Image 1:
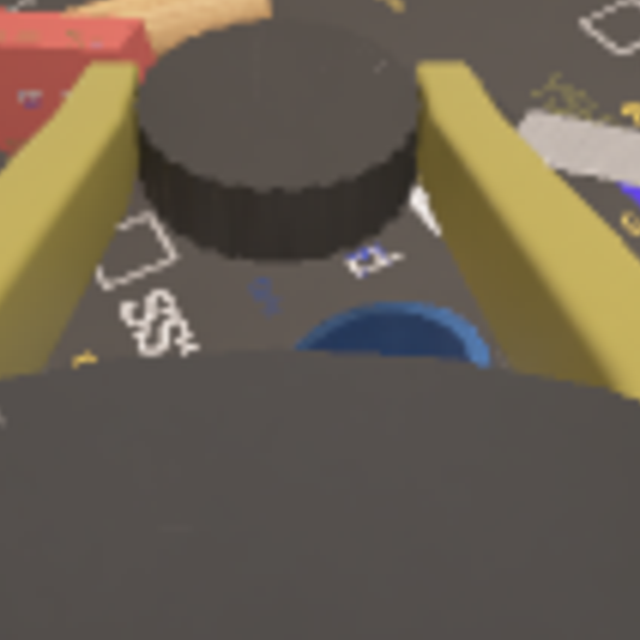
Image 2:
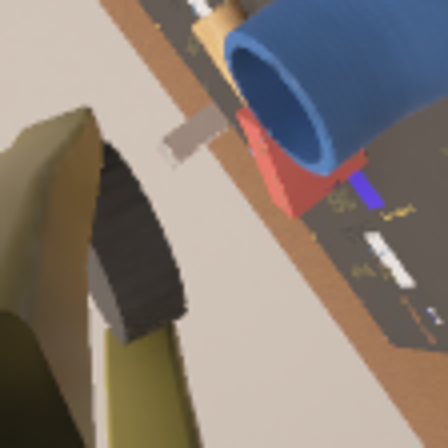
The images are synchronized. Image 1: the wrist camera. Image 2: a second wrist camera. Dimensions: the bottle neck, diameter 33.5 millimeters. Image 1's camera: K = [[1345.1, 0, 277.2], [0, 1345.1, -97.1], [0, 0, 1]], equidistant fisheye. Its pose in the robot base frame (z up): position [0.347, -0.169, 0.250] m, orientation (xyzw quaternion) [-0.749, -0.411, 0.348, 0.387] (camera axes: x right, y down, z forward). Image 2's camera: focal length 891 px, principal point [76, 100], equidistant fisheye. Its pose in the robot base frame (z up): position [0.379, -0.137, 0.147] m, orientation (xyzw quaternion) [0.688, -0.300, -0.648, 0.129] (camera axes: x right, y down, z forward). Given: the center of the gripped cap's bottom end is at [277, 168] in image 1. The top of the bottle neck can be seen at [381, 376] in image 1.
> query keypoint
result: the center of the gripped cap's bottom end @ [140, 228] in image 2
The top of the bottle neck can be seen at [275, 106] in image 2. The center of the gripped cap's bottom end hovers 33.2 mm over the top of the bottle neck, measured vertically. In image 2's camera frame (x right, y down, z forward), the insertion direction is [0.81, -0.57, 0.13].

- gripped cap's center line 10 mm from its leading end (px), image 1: [277, 114]
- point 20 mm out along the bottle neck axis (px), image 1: [359, 285]
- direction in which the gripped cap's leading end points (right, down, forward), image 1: [0.00, 0.88, 0.48]
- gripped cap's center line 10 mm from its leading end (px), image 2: [96, 249]
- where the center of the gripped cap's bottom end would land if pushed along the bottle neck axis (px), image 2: [268, 134]
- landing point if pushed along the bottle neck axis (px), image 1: [320, 323]
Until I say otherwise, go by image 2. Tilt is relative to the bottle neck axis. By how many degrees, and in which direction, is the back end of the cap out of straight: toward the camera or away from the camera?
5.1°, toward the camera
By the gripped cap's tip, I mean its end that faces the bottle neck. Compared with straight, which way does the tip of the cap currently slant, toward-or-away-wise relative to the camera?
Away from the camera
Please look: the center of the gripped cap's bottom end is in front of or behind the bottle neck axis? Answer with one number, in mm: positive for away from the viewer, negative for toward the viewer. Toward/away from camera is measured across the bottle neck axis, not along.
+15.7
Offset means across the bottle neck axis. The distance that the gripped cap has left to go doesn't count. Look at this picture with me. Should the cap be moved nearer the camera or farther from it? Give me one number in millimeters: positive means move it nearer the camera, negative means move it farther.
+15.7 mm
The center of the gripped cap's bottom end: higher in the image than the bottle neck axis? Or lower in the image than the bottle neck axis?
lower
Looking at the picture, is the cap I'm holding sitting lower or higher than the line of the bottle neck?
lower
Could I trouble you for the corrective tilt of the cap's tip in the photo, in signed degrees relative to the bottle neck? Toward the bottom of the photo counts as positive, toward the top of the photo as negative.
-10.6°
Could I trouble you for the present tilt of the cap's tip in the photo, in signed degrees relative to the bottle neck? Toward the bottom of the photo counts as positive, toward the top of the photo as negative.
+10.6°
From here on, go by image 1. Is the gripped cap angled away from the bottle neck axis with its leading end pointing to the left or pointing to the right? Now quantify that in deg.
11.5° left
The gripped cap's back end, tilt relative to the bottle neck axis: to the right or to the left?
right
